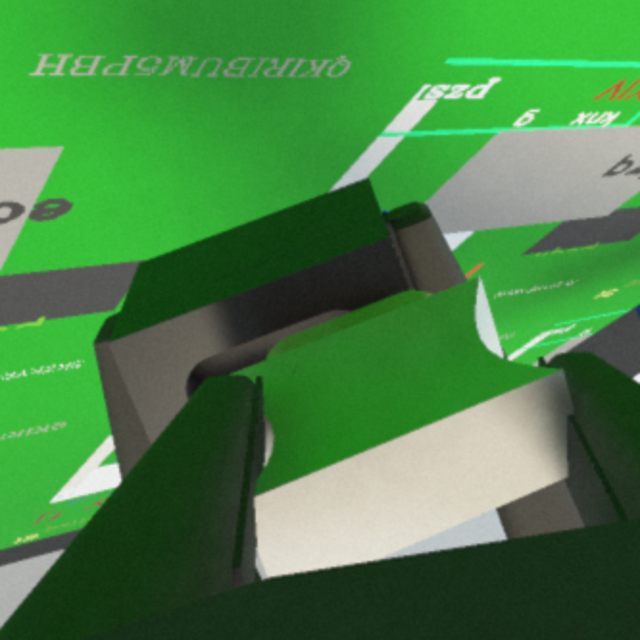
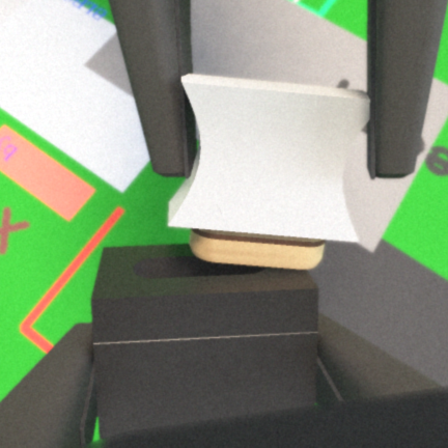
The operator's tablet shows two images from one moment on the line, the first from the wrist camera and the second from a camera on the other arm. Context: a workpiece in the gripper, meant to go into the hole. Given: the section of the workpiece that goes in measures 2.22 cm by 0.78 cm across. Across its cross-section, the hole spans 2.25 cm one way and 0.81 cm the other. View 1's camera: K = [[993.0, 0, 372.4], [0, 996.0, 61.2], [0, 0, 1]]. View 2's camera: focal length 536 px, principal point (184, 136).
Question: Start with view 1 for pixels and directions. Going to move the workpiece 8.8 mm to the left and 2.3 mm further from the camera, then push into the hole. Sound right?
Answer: No. Swing the workpiece's tail end 7 degrees to the left, pivoting on its leading end. Turn it 3 degrees anticlockwise, as seen from its tail end. Then make that move, and push it straight in.

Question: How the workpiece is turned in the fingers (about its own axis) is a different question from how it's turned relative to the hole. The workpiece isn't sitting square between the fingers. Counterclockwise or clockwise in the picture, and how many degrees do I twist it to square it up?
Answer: Clockwise, 15°
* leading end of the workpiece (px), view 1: (354, 342)
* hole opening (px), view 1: (280, 365)
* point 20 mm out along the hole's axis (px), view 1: (281, 459)
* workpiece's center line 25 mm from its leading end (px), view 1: (411, 462)
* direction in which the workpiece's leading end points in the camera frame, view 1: [-0.22, -0.16, 0.96]
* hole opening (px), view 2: (200, 265)
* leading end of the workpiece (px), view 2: (254, 255)
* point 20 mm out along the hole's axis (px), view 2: (198, 148)
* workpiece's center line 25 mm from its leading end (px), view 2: (274, 108)
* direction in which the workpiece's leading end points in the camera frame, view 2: [-0.10, 0.97, 0.24]
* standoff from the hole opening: 1.4 mm
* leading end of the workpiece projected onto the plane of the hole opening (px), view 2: (254, 263)
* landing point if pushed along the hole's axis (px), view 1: (353, 337)

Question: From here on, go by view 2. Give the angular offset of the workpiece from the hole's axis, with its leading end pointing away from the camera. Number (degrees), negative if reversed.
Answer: 2

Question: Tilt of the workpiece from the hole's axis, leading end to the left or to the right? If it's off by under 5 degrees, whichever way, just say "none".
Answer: left
